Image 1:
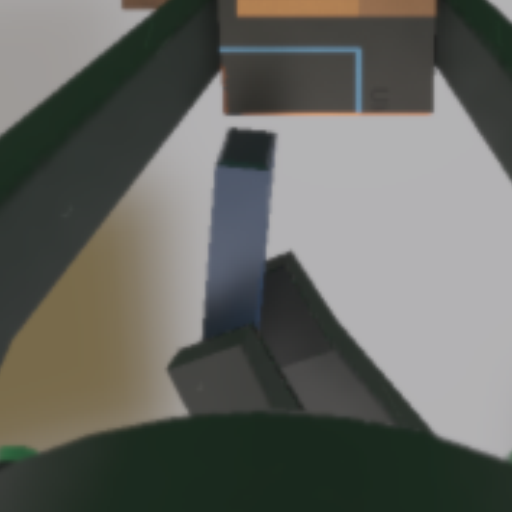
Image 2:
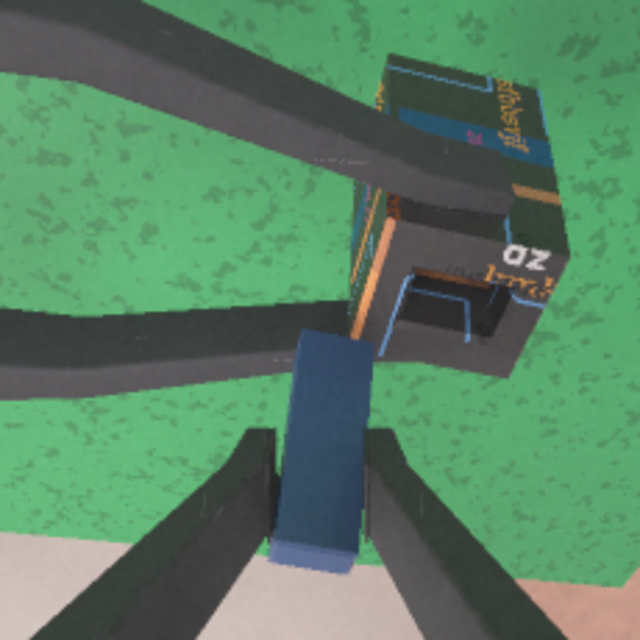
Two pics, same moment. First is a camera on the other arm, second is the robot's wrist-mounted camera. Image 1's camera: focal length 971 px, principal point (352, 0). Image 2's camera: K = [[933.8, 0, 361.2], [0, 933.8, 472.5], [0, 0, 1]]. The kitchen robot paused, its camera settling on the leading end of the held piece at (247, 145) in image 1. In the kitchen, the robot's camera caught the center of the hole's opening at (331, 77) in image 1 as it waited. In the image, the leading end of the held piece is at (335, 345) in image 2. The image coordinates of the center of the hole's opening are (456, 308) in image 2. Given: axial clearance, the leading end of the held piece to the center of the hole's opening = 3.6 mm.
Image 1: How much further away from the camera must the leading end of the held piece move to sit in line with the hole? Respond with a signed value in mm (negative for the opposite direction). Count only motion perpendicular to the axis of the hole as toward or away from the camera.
21.7
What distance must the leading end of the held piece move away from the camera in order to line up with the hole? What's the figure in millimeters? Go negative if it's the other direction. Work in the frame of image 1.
21.7
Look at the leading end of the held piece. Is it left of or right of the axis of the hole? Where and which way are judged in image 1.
left
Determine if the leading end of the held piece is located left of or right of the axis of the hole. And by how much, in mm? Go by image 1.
left, 15.1 mm
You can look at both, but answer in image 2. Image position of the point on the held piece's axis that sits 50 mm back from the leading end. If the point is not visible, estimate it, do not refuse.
(312, 555)
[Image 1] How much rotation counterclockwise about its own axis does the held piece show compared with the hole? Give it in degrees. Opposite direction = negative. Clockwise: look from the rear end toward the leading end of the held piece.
0
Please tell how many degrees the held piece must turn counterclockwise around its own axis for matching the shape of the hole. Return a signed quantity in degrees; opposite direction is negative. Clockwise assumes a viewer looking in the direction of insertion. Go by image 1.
0
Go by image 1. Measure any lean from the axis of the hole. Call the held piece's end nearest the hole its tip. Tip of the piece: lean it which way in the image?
Left
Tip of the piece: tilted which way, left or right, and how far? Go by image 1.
7° to the right
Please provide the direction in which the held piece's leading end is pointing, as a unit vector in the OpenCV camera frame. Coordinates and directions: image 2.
[0.07, -0.84, 0.54]
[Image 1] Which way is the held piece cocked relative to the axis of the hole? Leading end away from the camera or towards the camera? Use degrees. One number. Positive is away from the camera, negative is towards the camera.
1
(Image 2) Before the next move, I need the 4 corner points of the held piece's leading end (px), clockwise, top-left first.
(305, 328), (370, 342), (362, 362), (299, 349)
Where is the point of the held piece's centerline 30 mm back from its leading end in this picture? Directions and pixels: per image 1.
(234, 304)
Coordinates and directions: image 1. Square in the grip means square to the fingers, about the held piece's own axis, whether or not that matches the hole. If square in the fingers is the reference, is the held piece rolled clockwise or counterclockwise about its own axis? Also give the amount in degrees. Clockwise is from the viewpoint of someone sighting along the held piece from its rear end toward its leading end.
clockwise, 13°
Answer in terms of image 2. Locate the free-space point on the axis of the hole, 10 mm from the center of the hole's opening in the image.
(458, 341)
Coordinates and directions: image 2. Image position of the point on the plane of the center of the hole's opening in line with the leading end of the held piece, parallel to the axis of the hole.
(335, 334)
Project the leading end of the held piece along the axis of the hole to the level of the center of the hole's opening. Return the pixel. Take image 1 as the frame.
(247, 125)
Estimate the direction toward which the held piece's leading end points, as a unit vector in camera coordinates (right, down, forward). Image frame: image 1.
[0.11, -0.96, -0.24]
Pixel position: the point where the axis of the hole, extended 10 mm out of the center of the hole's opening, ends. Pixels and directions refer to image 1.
(332, 127)
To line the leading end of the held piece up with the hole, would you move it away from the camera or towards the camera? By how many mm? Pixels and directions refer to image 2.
towards, 7.0 mm
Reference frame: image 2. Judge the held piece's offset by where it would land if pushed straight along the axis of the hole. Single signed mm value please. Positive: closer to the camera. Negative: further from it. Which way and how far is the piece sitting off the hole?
-7.0
